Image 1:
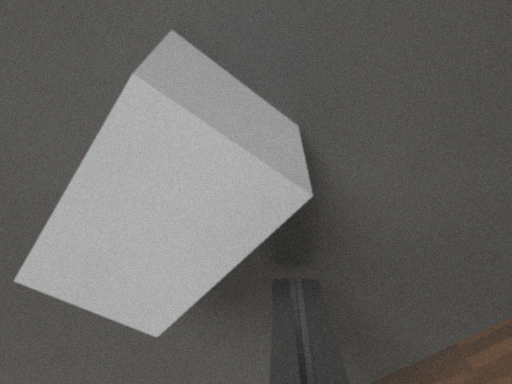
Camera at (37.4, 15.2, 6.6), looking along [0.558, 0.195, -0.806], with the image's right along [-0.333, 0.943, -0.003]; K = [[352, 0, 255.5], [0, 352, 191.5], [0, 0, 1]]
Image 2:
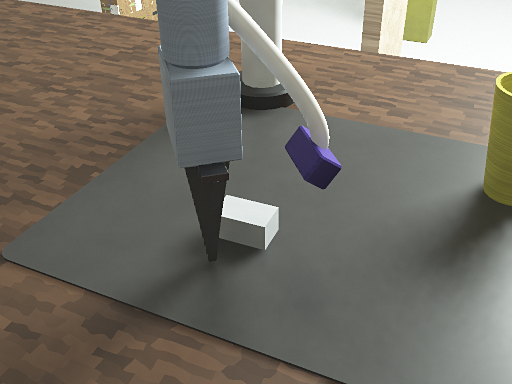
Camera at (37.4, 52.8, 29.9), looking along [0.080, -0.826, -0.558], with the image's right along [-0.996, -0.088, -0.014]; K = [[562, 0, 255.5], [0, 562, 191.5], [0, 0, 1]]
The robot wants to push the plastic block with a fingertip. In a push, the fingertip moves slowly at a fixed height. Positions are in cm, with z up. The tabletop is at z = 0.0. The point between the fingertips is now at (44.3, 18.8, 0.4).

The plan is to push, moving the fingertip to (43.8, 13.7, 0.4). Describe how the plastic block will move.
It slides, and turns clockwise by about 45° (seen from above).

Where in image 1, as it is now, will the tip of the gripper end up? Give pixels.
(105, 224)

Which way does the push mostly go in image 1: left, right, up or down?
left
